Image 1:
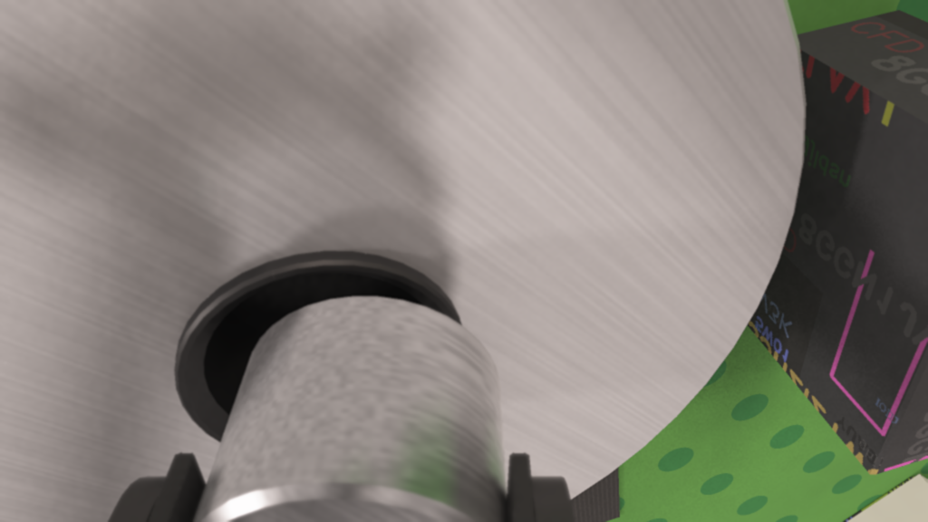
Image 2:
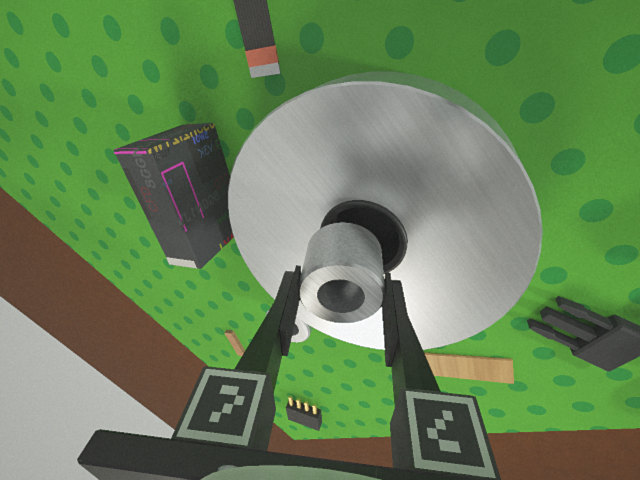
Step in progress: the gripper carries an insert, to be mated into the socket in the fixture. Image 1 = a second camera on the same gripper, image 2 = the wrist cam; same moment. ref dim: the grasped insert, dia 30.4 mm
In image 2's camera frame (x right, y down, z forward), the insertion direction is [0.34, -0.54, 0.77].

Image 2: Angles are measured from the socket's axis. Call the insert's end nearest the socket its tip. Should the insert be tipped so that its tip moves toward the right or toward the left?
Its tip should move toward the right.
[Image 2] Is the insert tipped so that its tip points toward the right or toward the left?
Its tip points toward the left.
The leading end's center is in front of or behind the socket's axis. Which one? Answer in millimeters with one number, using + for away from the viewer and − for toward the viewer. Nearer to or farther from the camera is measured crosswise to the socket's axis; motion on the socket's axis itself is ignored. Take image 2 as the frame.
4.0
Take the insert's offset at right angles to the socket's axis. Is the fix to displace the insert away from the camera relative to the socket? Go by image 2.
No
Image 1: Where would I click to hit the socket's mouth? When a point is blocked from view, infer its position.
(328, 375)
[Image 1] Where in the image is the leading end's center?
(375, 391)
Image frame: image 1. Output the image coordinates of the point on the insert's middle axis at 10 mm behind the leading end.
(365, 461)
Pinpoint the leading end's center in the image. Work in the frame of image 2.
(343, 253)
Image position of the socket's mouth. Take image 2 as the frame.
(361, 242)
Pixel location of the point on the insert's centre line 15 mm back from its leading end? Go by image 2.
(341, 279)
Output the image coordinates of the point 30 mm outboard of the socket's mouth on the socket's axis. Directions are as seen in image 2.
(340, 291)
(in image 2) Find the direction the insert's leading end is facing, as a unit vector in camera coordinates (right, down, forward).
[0.11, -0.59, 0.80]
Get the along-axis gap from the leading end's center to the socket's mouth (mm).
6.5
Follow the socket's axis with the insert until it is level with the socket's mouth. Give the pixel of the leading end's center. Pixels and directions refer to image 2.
(348, 245)
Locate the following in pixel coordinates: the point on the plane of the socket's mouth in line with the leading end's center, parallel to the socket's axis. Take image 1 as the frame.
(368, 353)
